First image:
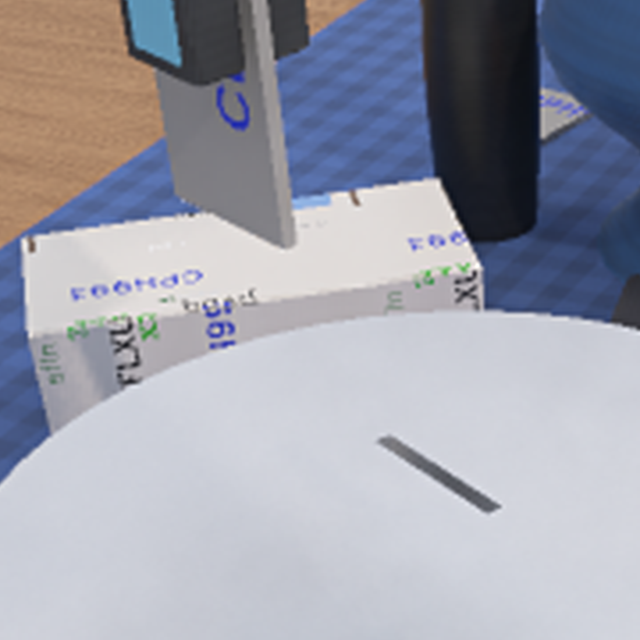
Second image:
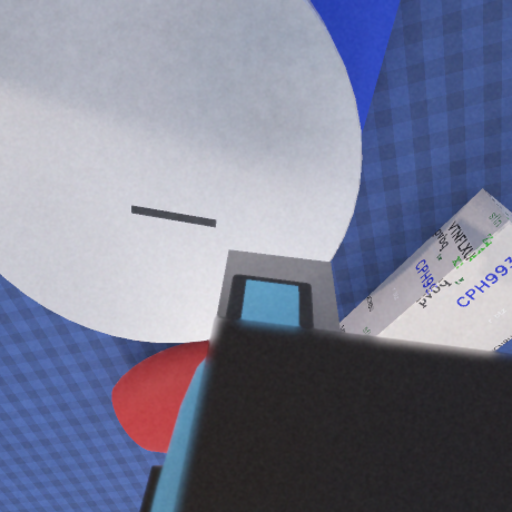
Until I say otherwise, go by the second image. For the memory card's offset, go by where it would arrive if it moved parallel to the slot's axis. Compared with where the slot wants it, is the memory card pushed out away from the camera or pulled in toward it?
Pulled in

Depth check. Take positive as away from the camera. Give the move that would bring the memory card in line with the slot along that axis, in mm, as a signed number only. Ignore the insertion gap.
+9.9

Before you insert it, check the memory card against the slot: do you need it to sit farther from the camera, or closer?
Farther

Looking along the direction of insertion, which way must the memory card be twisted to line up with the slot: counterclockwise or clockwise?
clockwise

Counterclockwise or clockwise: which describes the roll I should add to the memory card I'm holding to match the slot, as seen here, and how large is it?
Clockwise, 3°.

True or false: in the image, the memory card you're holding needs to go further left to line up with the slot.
True

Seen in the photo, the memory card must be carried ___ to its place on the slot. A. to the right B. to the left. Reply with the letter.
B
